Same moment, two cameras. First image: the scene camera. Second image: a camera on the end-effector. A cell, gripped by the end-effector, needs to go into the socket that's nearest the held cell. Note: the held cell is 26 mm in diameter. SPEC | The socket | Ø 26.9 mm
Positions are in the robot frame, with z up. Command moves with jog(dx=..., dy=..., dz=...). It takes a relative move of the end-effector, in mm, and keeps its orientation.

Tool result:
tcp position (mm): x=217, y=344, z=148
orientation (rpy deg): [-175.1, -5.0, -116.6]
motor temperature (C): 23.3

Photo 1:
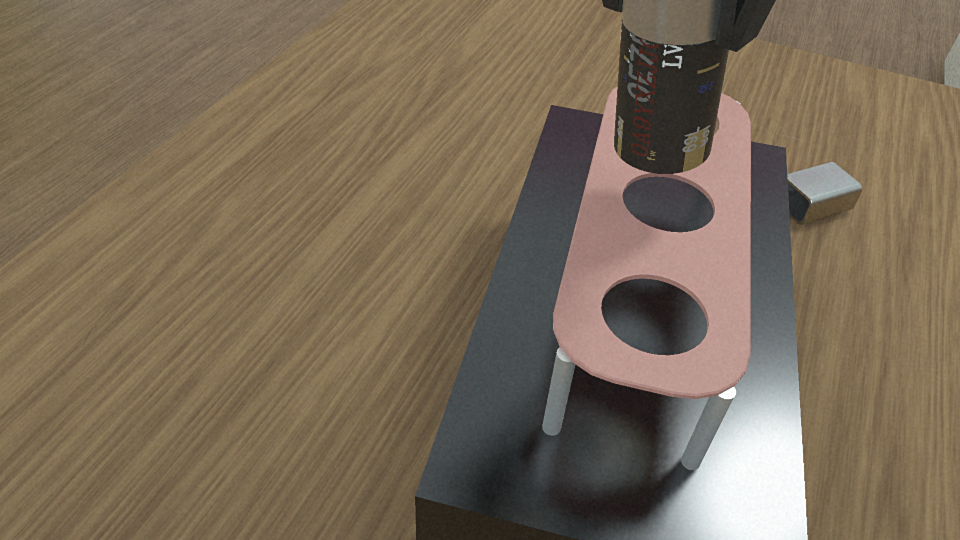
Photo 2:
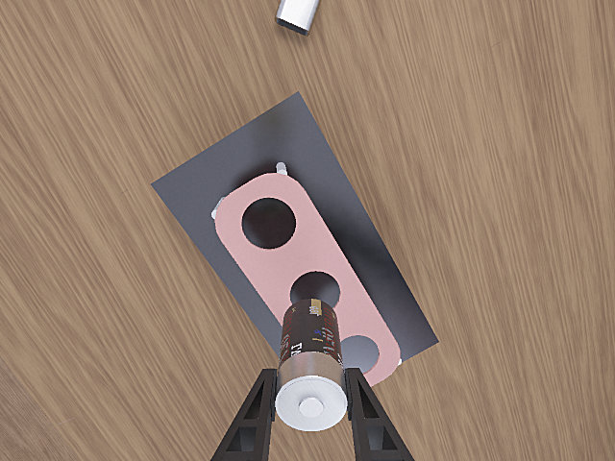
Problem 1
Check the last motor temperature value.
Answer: 23.3 C
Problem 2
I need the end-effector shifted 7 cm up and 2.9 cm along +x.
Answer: jog(dx=29, dy=0, dz=70)
